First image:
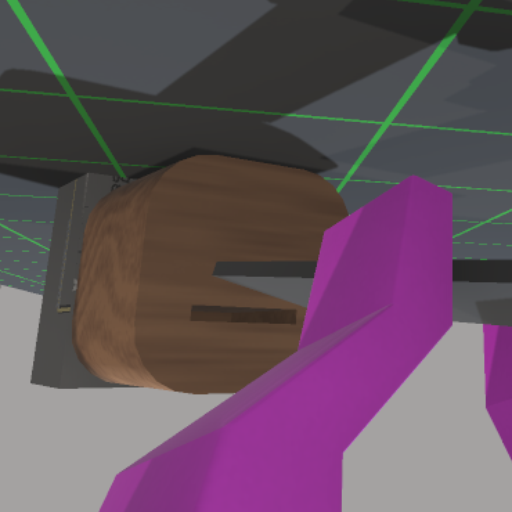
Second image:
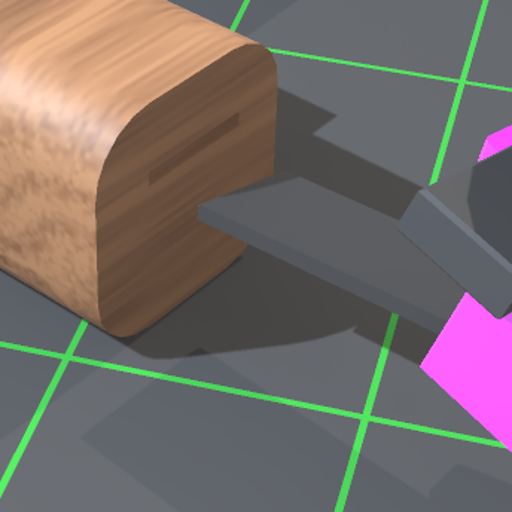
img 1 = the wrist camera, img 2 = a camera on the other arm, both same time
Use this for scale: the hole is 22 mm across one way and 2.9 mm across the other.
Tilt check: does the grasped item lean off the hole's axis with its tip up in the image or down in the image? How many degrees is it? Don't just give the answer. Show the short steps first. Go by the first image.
Tip at (265, 286)
50 mm back along its center line: (435, 294)
If it were straight, that would be at (434, 269)
The difference has a component of 24.4 px down in the image
At about 7.37 px/mm, that's 24.4 / 7.37 = 3.3 mm
Its tail end leans asin(3.3 / 50) = 4° that way, so its tip points up in the image
=> up, 4°
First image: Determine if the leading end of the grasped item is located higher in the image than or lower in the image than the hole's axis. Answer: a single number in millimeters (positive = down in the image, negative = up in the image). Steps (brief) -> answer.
Tip at (265, 286), hole at (245, 314)
Gap along the axis ≈ 9.0 mm
Pushed straight in, it lands at (244, 288)
Its miss has a component of 26.4 px up in the image
Scale that way ≈ 5.25 px/mm
Offset = 26.4 / 5.25 = 5.0 mm
=> -5.0
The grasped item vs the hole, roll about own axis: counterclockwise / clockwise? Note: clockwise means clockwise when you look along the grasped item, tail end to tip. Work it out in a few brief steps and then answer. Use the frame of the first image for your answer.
Across its tip, its midline runs from (263, 293) to (268, 279)
Matched to the hole, that would run from (265, 293) to (266, 279)
So it's rolled about 14° clockwise
=> clockwise
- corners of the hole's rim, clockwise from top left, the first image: (191, 304), (296, 309), (295, 324), (190, 320)
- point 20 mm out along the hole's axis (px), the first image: (297, 312)
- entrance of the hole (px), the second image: (195, 148)
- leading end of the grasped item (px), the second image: (241, 193)
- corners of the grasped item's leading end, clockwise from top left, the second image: (198, 204), (284, 169), (282, 184), (196, 219)
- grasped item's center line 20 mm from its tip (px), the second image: (342, 240)
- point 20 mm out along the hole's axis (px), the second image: (294, 199)
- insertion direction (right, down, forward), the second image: [-0.78, -0.39, 0.48]
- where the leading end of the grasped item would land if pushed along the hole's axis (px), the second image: (197, 171)
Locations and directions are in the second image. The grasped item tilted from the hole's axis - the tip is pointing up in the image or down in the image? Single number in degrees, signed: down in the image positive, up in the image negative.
2
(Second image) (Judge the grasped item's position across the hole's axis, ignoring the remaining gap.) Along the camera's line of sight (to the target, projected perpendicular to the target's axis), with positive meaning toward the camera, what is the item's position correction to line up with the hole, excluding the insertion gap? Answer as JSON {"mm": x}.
{"mm": 4.0}
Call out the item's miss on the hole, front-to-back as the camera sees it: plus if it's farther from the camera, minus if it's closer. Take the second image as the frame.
+4.0 mm
